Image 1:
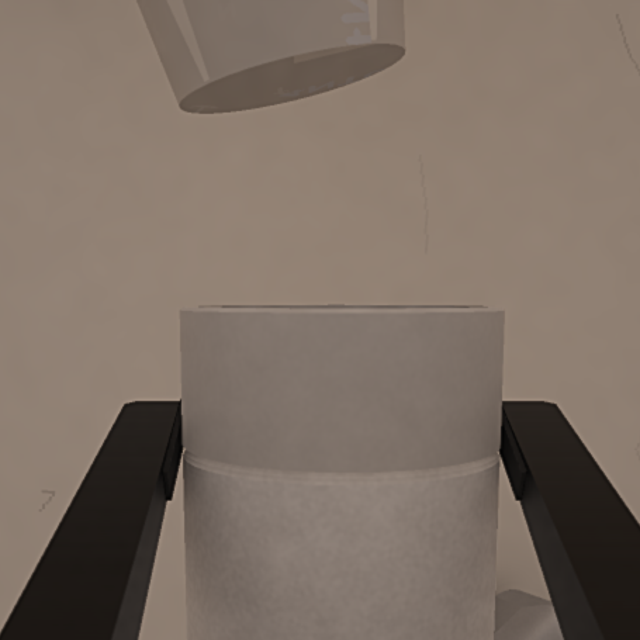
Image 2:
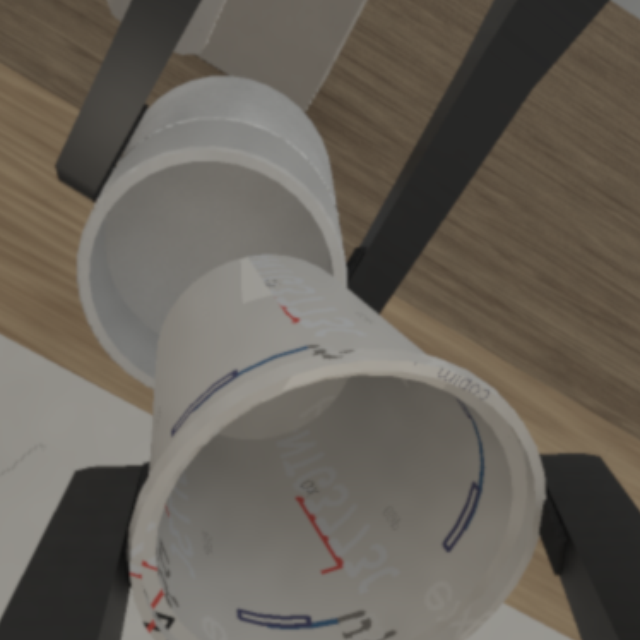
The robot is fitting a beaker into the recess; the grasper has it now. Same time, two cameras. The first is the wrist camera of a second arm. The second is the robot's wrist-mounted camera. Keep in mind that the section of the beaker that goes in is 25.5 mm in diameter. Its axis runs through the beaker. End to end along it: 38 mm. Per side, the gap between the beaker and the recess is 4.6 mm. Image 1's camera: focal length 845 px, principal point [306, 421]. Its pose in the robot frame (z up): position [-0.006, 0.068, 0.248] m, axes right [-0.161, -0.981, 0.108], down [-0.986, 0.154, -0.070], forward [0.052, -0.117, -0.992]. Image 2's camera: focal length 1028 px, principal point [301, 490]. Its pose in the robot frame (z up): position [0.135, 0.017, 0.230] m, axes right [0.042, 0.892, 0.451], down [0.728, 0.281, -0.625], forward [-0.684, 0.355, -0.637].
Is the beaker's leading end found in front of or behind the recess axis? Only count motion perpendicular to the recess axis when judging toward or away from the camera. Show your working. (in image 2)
Image 2: tip at [261, 353], recess at [212, 285]
Image 1: tip at [291, 81], recess at [341, 306]
Let g be the gap along the axis, d the offset away from image 2's camera, and s the offset to the right in image 2
s ≈ 7.2 mm
In image 2 it looks 7.0 mm out along the axis: 0.36 g + 0.93 d - 0.06 s = 7.0
In image 1 it looks 24.6 mm out along the axis: 1.0 g + 0.01 d - 0.01 s = 24.6
Solving: g = 24.7 mm, d = -1.6 mm
Answer: In front

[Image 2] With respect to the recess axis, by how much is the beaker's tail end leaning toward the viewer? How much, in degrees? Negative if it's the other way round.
-3

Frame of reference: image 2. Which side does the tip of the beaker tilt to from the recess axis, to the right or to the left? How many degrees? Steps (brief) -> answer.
Tip at [261, 353]
30 mm back along its center line: [322, 497]
If it were straight, that would be at [256, 483]
The difference has a component of 68.7 px to the right
At about 10.17 px/mm, that's 68.7 / 10.17 = 6.8 mm
Its tail end leans asin(6.8 / 30) = 13° that way, so its tip points to the left
Answer: Left, 13°
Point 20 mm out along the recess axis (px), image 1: [342, 133]
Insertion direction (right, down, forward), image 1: [0.00, 0.99, 0.15]
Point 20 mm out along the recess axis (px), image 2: [203, 343]
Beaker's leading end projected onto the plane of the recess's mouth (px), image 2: [263, 280]
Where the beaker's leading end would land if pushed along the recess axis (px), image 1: [292, 306]

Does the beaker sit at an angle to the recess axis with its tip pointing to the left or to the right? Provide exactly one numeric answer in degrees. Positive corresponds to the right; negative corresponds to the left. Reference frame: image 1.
13

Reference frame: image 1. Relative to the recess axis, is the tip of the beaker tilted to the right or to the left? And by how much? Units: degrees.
Right, 13°
